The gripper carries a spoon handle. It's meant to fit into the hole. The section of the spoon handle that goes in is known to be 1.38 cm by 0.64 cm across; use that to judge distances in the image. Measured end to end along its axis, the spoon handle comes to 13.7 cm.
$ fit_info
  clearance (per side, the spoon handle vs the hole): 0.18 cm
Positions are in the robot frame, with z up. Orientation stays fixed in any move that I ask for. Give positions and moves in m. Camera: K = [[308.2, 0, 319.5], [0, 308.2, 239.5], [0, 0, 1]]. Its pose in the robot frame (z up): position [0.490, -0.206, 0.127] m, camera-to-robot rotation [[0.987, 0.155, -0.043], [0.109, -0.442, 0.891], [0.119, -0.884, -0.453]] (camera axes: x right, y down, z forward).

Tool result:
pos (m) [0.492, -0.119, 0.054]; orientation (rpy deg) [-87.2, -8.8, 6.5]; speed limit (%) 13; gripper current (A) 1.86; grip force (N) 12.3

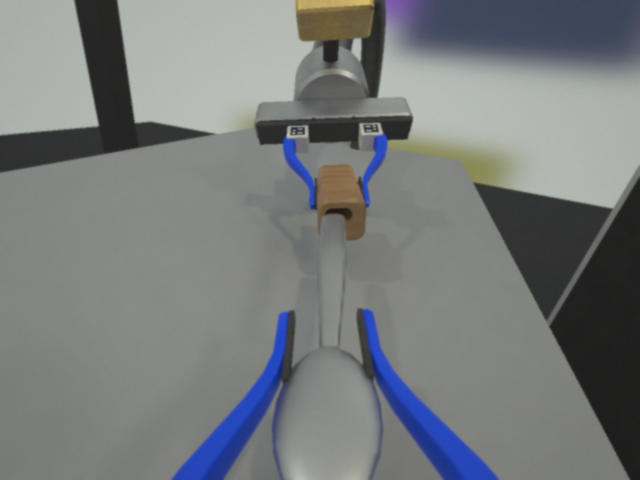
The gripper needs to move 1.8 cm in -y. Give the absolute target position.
[0.492, -0.137, 0.054]
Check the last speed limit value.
13%
